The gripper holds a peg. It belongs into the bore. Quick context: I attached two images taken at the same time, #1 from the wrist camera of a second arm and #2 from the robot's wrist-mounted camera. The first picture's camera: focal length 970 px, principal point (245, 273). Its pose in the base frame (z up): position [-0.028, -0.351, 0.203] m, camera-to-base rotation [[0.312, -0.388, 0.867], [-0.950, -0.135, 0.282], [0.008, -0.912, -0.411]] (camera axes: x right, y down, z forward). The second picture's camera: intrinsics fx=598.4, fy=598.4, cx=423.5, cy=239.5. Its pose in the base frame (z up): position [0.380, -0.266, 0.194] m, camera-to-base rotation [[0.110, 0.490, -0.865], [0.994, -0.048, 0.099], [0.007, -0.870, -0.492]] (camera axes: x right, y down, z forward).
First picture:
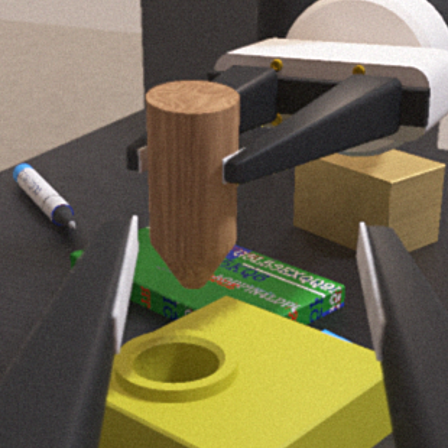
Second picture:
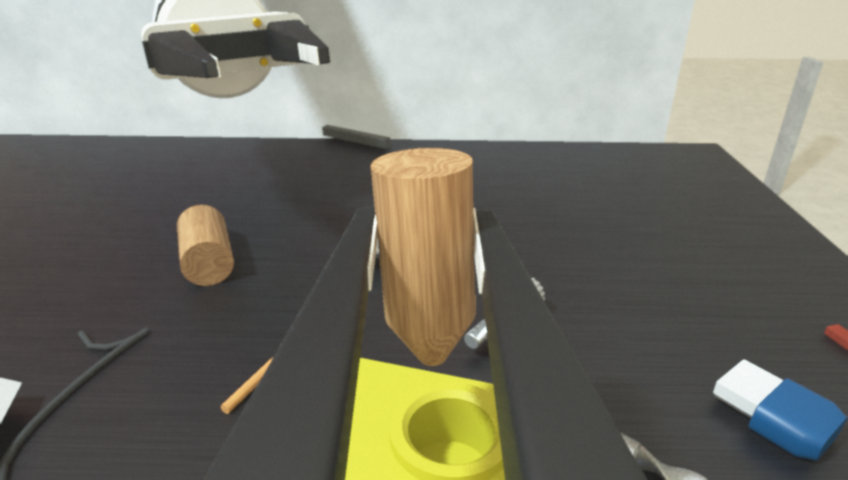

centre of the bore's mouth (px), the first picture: (176, 358)
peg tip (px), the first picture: (193, 282)
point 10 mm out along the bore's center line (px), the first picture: (175, 331)
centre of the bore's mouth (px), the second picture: (451, 424)
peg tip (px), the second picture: (432, 358)
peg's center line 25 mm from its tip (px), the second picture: (428, 287)
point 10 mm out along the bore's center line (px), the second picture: (452, 402)
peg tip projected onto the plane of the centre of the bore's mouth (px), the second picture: (431, 425)
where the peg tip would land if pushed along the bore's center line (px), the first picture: (194, 361)
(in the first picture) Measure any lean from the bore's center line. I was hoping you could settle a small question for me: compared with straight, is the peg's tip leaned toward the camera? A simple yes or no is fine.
No
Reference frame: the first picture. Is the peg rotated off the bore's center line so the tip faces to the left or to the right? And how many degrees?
1° left
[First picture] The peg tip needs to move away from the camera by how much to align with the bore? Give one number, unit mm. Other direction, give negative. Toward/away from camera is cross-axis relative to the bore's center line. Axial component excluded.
+2.9
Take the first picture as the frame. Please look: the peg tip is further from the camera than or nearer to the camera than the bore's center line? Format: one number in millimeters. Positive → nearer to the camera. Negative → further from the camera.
+2.9
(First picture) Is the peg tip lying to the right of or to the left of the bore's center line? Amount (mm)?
6.1 mm right
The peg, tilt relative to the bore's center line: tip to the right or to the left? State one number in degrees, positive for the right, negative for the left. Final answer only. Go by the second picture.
+4
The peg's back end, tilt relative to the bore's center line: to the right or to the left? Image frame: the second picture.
left
